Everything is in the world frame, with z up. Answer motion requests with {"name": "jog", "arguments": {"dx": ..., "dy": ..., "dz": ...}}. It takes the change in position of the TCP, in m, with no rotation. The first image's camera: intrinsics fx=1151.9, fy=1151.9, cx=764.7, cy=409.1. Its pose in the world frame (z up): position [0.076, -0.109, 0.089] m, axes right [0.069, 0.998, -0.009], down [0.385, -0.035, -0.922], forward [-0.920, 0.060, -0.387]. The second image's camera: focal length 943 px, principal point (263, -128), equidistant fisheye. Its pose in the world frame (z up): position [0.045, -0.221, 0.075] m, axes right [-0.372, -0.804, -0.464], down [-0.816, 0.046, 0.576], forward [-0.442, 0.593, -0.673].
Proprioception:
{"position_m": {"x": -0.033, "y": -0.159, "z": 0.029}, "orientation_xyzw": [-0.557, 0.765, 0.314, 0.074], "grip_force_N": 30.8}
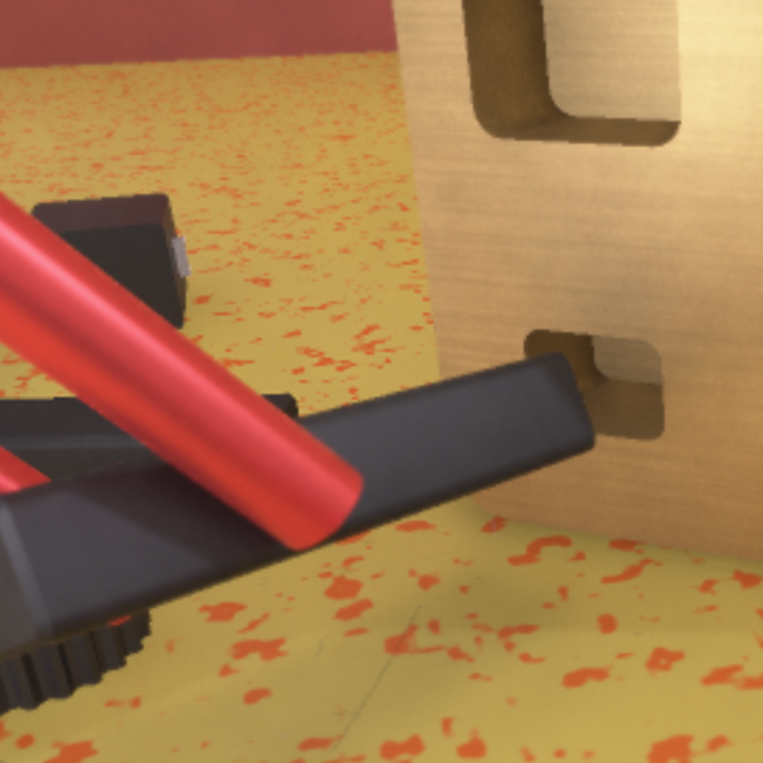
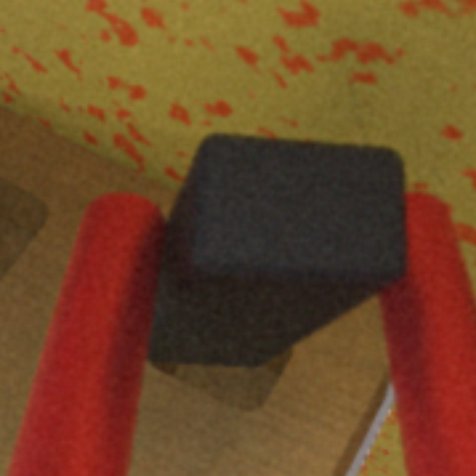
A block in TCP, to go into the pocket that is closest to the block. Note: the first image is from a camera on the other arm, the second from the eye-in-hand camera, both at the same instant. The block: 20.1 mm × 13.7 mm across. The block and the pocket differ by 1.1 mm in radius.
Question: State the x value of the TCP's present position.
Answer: -0.033
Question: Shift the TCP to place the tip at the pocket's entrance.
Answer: {"name": "jog", "arguments": {"dx": -0.016, "dy": 0.006, "dz": -0.002}}
